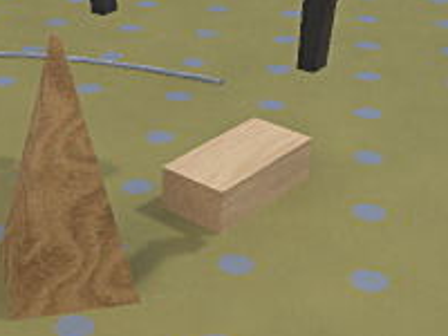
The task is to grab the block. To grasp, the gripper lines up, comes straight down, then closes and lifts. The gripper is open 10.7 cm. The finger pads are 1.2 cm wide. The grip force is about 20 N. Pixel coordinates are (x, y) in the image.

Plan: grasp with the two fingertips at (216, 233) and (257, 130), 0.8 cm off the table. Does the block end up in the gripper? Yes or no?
Yes
